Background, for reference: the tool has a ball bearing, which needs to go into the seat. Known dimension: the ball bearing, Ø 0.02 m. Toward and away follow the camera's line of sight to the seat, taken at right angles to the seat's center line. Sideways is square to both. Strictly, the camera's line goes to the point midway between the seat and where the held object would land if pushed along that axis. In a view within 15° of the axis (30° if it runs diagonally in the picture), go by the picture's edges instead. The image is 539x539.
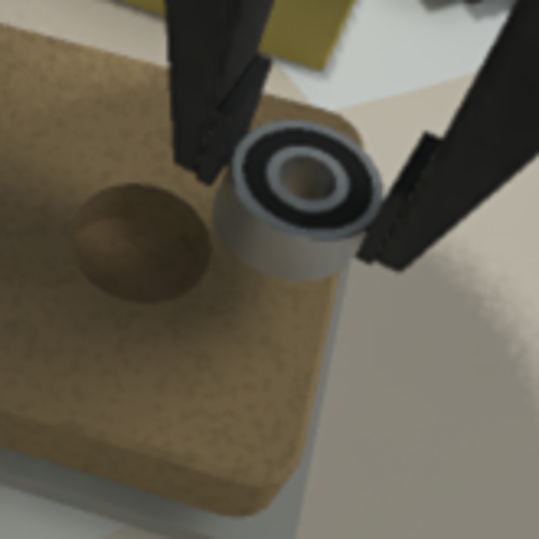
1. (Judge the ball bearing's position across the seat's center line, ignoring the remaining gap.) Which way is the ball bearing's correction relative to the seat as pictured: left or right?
Left

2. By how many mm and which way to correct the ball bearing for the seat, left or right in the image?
17 mm left

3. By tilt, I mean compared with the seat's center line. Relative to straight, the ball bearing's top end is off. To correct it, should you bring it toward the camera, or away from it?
toward
